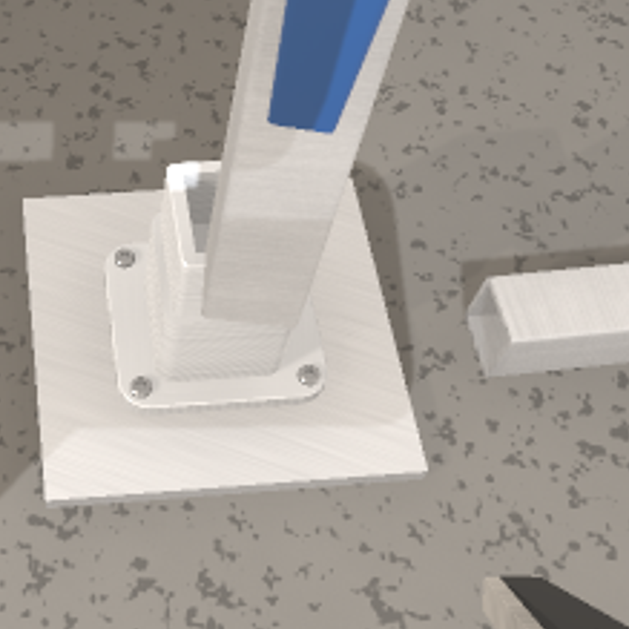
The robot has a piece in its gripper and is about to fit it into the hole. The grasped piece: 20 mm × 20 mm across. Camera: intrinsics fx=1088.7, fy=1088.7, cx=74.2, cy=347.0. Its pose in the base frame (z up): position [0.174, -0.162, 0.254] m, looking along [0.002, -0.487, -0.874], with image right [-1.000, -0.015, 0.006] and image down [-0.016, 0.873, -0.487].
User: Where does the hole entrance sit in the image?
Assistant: (237, 209)
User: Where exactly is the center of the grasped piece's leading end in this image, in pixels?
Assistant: (251, 283)
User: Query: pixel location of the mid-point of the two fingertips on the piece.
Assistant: (310, 49)
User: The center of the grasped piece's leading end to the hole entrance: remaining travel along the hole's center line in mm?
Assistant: 1 mm
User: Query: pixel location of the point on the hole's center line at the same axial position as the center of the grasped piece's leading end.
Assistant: (238, 206)
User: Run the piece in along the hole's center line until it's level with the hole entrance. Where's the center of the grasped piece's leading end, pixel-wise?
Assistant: (250, 285)
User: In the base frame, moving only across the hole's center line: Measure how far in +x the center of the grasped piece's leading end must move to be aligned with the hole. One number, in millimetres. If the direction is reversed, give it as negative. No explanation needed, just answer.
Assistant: 2
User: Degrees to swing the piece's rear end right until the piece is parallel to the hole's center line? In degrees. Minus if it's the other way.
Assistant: 1
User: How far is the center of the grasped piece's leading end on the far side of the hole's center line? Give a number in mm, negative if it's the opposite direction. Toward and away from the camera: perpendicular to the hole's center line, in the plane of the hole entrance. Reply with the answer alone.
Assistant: -19
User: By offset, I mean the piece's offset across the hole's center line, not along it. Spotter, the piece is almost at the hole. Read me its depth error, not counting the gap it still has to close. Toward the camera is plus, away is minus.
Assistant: +19 mm
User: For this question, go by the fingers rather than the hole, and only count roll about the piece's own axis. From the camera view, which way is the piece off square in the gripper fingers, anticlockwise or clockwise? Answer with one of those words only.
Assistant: anticlockwise
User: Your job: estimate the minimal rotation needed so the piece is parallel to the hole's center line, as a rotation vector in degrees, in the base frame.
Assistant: [-2, 0, 0]
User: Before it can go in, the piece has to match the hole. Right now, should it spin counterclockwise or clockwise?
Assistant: counterclockwise
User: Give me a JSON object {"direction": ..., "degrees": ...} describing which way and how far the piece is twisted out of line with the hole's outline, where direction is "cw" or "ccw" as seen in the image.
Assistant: {"direction": "cw", "degrees": 12}
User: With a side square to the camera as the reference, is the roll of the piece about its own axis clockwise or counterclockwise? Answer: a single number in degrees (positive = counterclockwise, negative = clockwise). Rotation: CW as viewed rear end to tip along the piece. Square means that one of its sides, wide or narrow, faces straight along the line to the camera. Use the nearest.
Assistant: 10
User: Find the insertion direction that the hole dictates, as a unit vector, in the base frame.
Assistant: [0.00, 0.00, -1.00]
